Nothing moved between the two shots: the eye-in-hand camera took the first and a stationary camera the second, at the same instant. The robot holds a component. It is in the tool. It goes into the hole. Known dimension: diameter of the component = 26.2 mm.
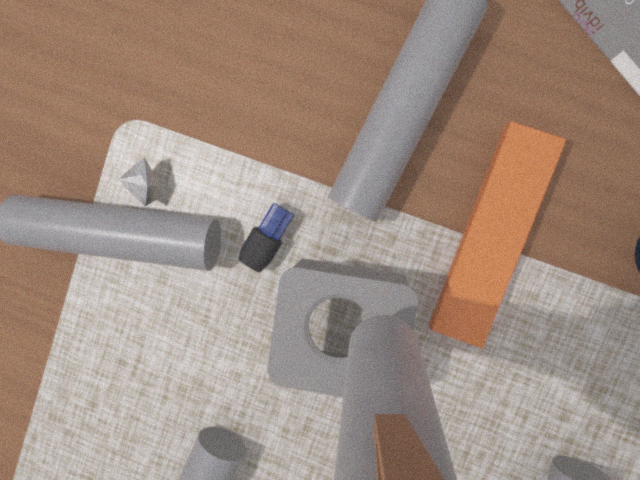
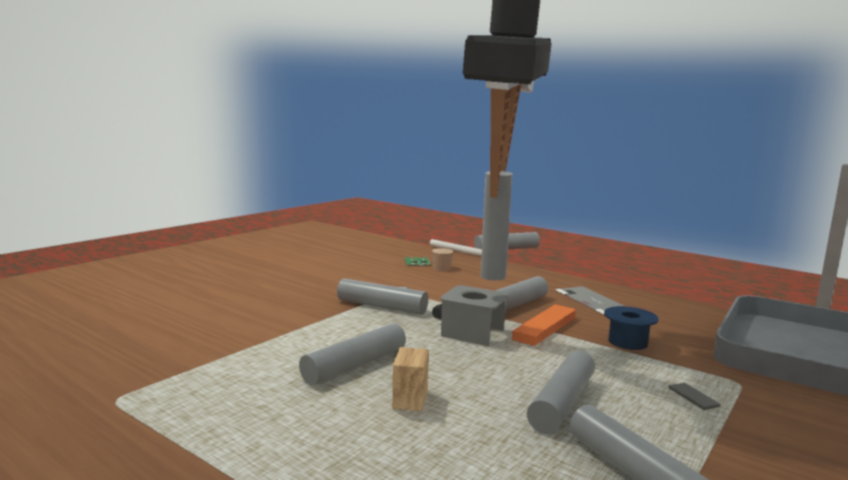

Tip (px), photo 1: (383,348)
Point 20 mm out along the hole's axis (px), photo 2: (475,276)
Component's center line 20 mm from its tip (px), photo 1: (385,369)

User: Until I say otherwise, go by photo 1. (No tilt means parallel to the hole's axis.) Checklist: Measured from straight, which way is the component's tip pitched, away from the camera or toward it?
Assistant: The tip is pitched 3° toward the camera.

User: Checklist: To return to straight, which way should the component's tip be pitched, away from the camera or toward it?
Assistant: The tip should be pitched 3° away from the camera.
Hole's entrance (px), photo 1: (339,328)
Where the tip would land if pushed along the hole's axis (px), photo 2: (492,297)
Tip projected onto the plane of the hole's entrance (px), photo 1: (382,331)
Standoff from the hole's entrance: 22.4 mm
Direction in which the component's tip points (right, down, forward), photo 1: [0.11, -0.13, 0.98]
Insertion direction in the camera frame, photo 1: [0.12, -0.09, 0.99]
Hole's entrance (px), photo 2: (474,294)
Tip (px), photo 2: (493,276)
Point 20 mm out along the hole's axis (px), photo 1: (335,342)
